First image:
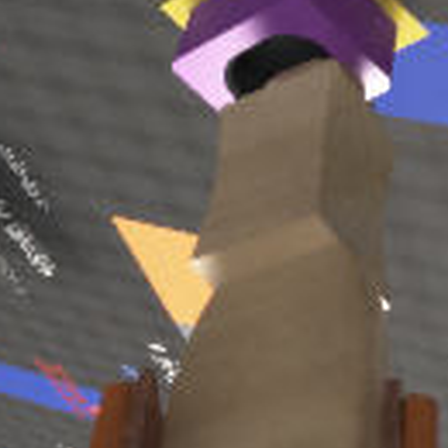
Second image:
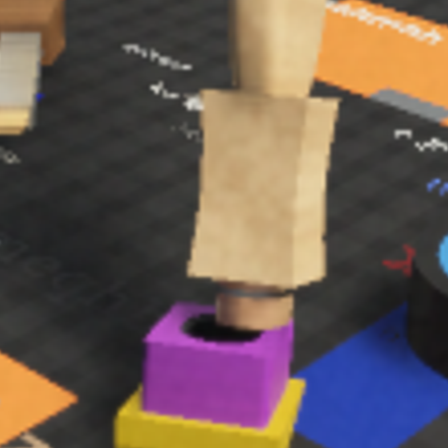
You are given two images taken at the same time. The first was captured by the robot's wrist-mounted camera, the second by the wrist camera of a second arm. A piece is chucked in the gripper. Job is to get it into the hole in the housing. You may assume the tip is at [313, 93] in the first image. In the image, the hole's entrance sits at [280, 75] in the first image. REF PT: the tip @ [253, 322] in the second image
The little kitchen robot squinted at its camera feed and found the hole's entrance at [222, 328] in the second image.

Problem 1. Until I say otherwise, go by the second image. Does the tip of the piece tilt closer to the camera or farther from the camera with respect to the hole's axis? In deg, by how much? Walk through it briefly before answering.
If it were straight, the piece would be seen about 74° from end-on
It's seen about 81° from end-on
Its back end leans 81 - 74 = 7° farther from the camera, so its tip points closer to the camera
=> 7 deg closer
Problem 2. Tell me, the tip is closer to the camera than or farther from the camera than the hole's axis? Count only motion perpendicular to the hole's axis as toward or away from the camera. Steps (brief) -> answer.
The second image: tip at [253, 322], hole at [222, 328]
The first image: tip at [313, 93], hole at [280, 75]
Let g be the gap along the axis, d the offset away from the second image's camera, and s the offset to the right in the second image
s ≈ 4.6 mm
In the second image it looks 1.4 mm out along the axis: 0.96 g + 0.28 d = 1.4
In the first image it looks 1.3 mm out along the axis: 0.7 g - 0.62 d + 0.36 s = 1.3
Solving: g = 1.0 mm, d = 1.7 mm
=> farther
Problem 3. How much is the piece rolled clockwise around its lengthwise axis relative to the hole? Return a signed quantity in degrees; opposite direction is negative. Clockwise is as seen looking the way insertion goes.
9
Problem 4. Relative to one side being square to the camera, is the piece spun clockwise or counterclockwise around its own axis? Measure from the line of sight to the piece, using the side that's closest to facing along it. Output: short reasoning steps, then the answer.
Across its tip, its midline runs from [223, 318] to [283, 325]
Square to the camera, that would run from [221, 319] to [285, 324]
So it's rolled about 18° clockwise
=> clockwise
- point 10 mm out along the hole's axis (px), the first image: [267, 129]
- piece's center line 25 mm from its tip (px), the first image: [297, 225]
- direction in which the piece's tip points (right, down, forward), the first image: [0.08, -0.63, 0.77]
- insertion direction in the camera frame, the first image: [0.15, -0.70, 0.70]
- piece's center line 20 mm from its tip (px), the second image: [263, 192]
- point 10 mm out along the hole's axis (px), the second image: [228, 264]
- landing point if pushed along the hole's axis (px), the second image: [252, 327]
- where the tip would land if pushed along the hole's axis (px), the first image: [314, 88]
